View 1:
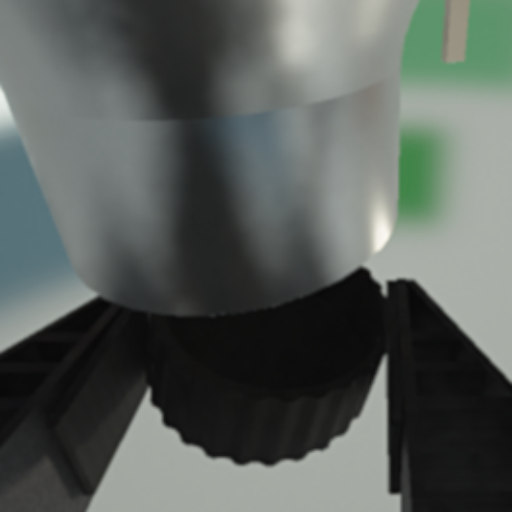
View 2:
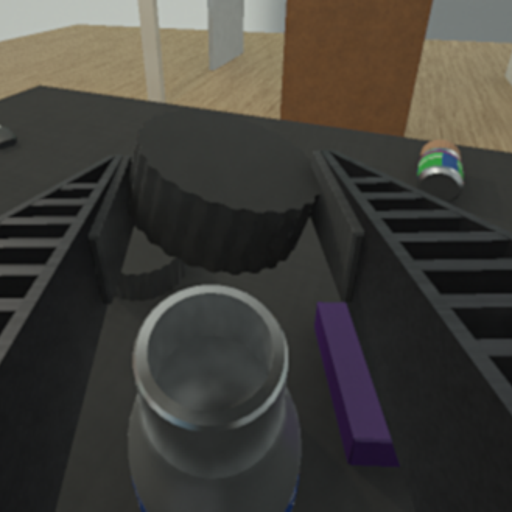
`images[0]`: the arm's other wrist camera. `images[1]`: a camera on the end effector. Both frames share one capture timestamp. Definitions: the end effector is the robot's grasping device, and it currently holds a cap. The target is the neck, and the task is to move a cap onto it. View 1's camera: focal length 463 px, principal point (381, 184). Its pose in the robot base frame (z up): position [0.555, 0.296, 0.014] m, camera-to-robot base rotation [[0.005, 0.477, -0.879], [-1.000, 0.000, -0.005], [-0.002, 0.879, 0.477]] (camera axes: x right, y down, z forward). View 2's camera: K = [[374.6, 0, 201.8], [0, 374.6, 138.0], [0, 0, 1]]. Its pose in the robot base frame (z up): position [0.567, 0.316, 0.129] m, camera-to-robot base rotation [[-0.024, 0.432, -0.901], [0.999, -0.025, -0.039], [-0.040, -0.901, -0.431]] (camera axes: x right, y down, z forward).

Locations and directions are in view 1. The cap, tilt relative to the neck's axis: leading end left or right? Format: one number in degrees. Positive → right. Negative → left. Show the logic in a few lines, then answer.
Leading end at (280, 297)
10 mm back along its center line: (271, 335)
If it were straight, that would be at (286, 336)
The difference has a component of 14.1 px left
At about 5.34 px/mm, that's 14.1 / 5.34 = 2.6 mm
Its back end leans asin(2.6 / 10) = 15° that way, so its leading end points right
=> +15
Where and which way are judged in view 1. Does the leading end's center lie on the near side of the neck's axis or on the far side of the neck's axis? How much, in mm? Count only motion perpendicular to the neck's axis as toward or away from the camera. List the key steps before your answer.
View 1: leading end at (280, 297), neck at (246, 210)
View 2: leading end at (213, 206), neck at (209, 343)
Let g be the gap along the axis, d the offset away from view 1's camera, and s the offset to the right in view 1
s ≈ 3.0 mm
In view 1 it looks 16.8 mm out along the axis: 0.86 g - 0.51 d + 0.01 s = 16.8
In view 2 it looks 29.9 mm out along the axis: 0.58 g + 0.76 d + 0.27 s = 29.9
Solving: g = 29.1 mm, d = 16.1 mm
=> Far side, 16.1 mm
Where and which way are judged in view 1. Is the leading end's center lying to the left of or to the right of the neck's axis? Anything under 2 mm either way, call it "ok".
Right
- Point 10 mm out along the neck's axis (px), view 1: (257, 273)
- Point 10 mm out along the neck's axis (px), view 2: (208, 314)
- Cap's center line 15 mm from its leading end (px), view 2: (229, 155)
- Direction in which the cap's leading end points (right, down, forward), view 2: [-0.23, 0.87, 0.44]
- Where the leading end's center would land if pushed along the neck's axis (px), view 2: (216, 290)
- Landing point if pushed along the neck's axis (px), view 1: (262, 155)
